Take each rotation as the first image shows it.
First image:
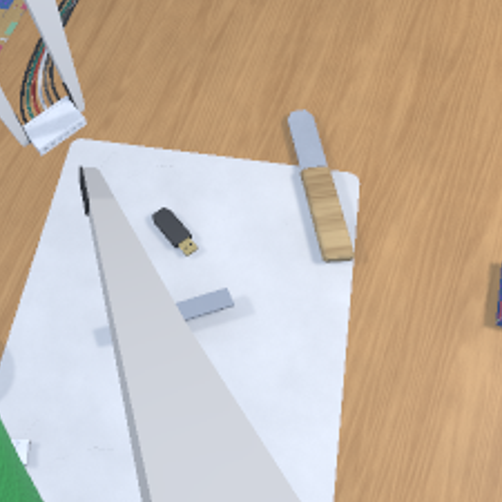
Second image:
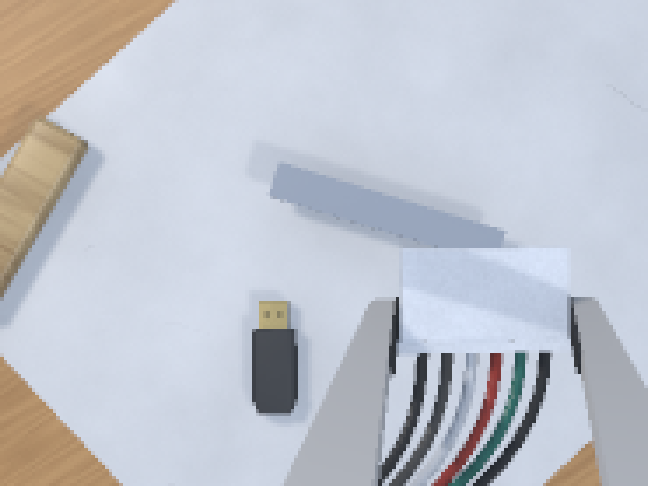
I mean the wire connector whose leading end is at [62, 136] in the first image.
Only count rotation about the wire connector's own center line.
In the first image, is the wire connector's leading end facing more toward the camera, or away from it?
Toward
